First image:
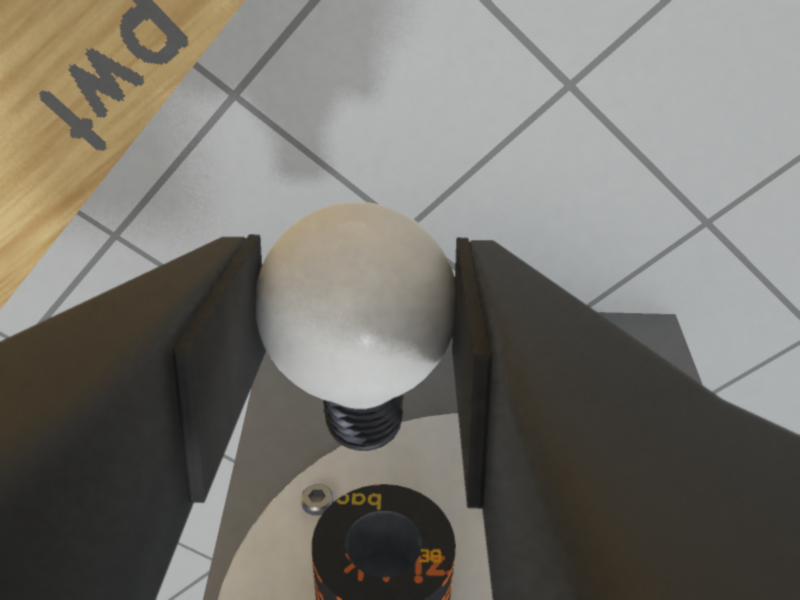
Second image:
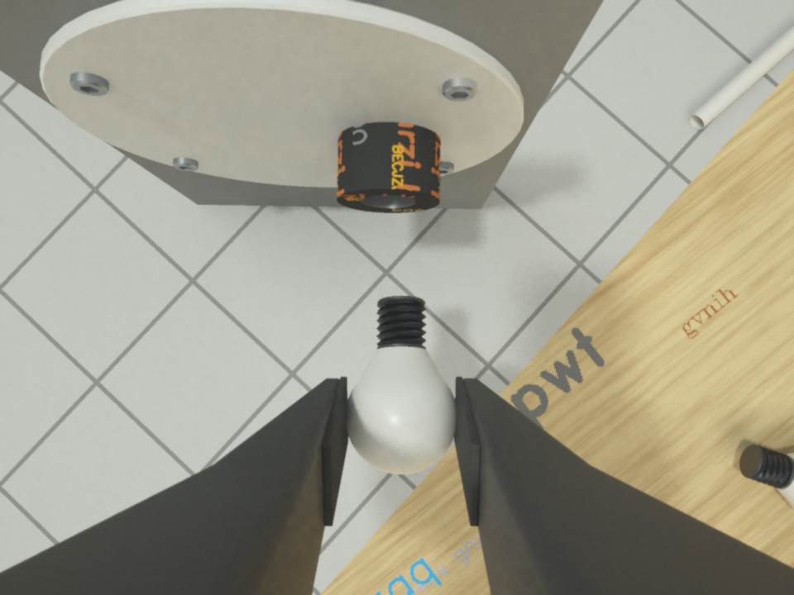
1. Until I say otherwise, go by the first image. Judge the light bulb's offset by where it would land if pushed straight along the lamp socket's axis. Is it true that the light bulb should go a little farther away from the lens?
No

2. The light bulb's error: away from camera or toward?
Away from the camera.

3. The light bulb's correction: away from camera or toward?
Toward the camera.

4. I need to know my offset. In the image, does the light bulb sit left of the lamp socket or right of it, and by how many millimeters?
Left of it, 3.0 mm

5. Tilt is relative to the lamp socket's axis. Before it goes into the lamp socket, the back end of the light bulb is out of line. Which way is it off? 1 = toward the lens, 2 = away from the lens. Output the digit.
1
